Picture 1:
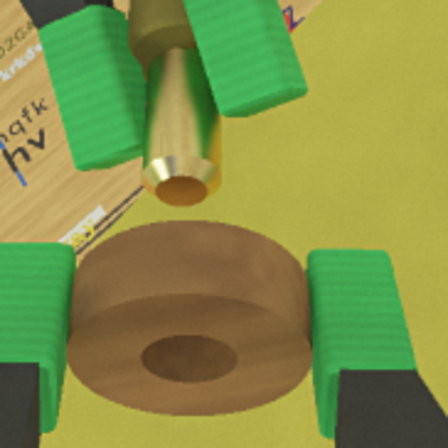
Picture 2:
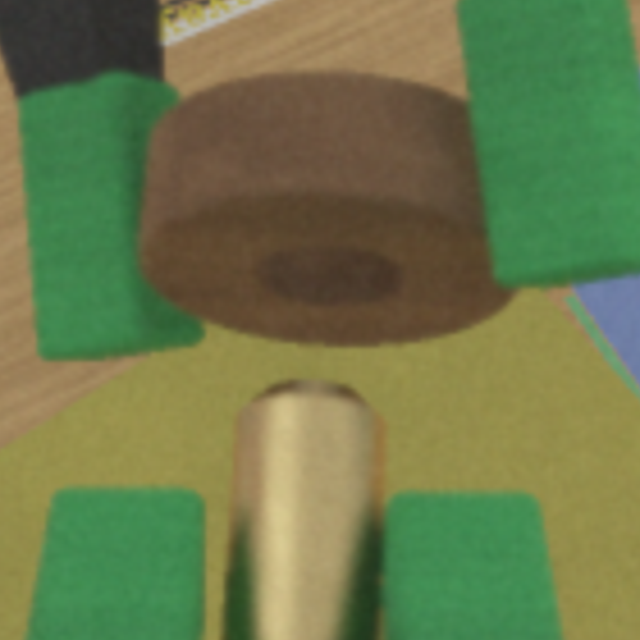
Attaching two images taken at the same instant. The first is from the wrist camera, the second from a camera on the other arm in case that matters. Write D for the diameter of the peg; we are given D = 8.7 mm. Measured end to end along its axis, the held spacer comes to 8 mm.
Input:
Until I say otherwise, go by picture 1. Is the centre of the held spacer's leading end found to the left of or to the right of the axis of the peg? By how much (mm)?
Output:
1 mm right
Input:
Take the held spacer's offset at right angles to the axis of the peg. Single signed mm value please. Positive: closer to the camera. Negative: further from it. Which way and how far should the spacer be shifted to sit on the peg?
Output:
3
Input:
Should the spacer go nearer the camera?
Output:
Yes
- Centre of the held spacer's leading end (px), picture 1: (190, 285)
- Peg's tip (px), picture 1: (181, 191)
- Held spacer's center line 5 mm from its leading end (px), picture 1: (189, 331)
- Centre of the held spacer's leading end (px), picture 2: (329, 276)
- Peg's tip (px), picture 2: (312, 396)
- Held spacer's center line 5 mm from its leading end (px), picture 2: (333, 201)
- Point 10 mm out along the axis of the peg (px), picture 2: (320, 235)
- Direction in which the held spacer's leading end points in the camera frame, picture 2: [-0.06, 0.81, -0.58]
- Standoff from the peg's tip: 9 mm
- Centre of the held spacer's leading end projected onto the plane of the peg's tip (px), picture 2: (323, 418)
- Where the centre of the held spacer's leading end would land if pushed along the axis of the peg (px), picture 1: (192, 210)
